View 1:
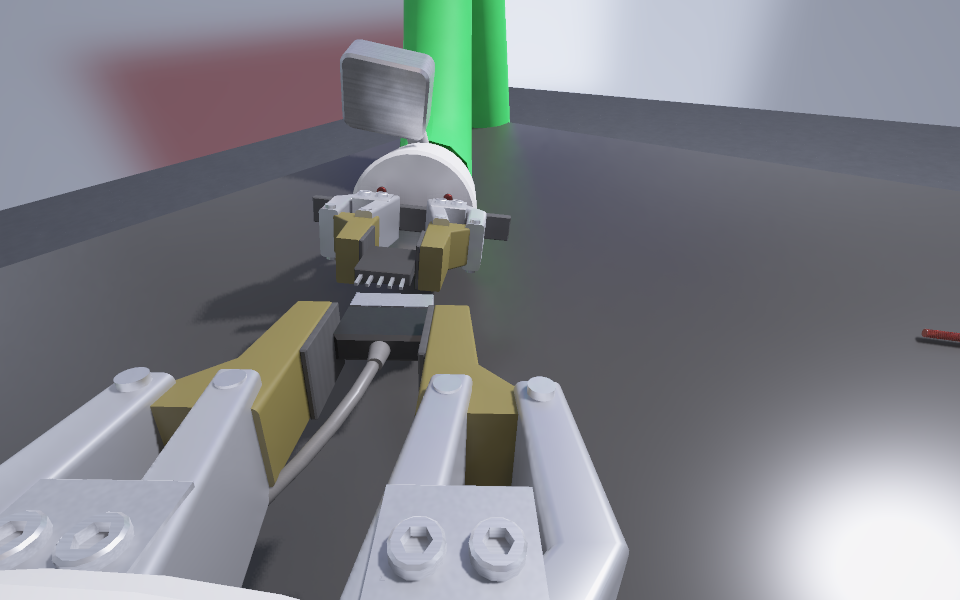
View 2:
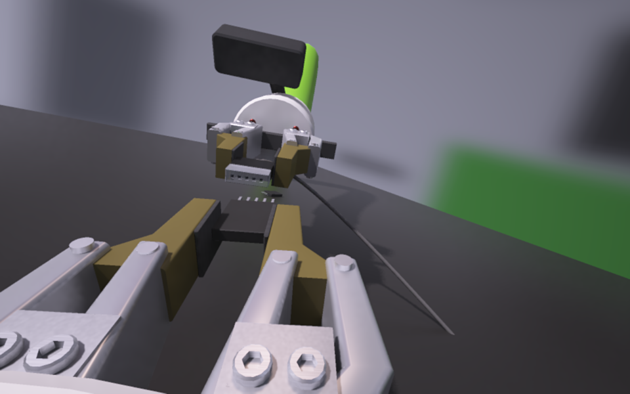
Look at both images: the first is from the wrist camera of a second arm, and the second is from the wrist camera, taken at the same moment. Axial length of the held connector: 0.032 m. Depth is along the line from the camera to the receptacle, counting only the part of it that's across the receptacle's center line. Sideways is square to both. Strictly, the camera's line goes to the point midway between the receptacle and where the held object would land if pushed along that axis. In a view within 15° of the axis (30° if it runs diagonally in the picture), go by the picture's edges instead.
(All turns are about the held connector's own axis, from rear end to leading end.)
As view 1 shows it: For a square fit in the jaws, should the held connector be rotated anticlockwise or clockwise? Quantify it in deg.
0°

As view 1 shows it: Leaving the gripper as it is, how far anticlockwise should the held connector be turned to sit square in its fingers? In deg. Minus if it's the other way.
0
